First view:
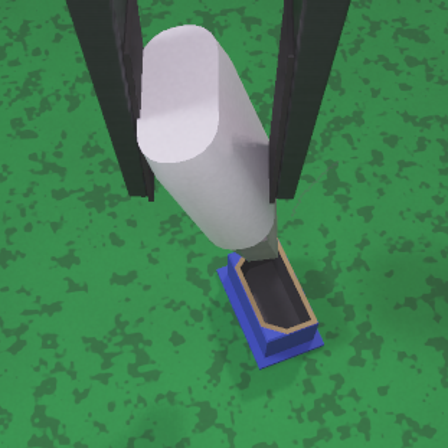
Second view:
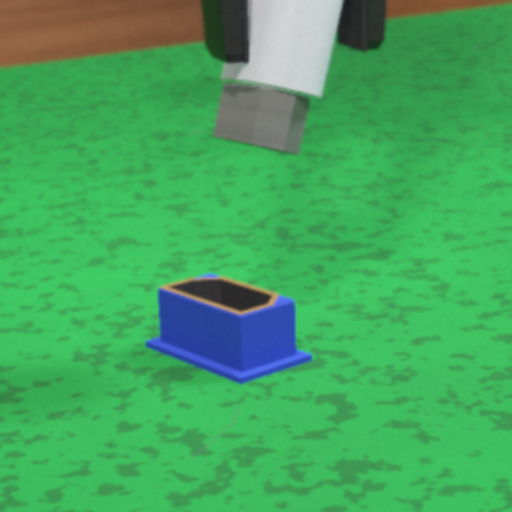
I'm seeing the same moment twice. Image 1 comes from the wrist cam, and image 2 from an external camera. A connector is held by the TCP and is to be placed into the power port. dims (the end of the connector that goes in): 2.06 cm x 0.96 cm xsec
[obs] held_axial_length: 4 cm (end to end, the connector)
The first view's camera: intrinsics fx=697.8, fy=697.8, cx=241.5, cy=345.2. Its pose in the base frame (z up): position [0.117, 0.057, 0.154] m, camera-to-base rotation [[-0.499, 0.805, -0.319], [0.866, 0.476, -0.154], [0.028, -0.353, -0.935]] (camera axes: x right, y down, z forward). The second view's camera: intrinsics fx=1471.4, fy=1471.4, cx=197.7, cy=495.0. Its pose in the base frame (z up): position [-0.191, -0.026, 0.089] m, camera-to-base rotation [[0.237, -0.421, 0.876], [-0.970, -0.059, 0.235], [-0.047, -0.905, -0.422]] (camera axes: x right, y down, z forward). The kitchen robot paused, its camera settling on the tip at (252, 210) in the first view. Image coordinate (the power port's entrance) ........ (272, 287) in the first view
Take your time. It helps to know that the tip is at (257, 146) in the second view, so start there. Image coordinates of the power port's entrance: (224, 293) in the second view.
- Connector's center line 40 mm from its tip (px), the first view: (177, 93)
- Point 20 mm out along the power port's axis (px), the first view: (279, 244)
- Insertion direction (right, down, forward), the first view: [-0.03, 0.35, 0.94]
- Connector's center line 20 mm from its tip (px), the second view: (283, 25)
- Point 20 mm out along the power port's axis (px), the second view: (220, 180)
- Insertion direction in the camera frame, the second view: [0.05, 0.91, 0.42]
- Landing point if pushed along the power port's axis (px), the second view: (261, 295)
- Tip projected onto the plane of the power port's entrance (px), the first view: (247, 271)
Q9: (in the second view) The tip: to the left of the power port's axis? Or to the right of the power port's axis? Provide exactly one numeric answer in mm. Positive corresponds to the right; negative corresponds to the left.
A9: 6
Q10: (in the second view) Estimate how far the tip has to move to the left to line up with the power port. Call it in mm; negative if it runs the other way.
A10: 6
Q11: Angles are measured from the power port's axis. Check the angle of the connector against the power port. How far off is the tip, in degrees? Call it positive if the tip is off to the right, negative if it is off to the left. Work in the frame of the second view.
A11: -14.6°
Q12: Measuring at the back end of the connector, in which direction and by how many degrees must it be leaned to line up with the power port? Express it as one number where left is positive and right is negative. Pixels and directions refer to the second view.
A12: +14.6°
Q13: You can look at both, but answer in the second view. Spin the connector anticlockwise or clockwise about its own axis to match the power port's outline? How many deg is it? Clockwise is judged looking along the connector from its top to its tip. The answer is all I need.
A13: Anticlockwise, 22.1°
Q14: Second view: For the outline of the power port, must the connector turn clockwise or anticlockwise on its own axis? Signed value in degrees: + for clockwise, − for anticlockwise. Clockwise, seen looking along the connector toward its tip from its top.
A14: -22.1
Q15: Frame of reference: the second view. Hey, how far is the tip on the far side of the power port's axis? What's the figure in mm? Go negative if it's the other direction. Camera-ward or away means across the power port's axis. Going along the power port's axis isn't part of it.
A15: -2
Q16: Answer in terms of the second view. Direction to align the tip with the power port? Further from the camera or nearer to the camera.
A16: Further
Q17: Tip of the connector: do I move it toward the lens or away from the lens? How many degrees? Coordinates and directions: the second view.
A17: Away from the lens, 12.0°
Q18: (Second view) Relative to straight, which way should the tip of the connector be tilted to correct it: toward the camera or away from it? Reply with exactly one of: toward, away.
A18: away
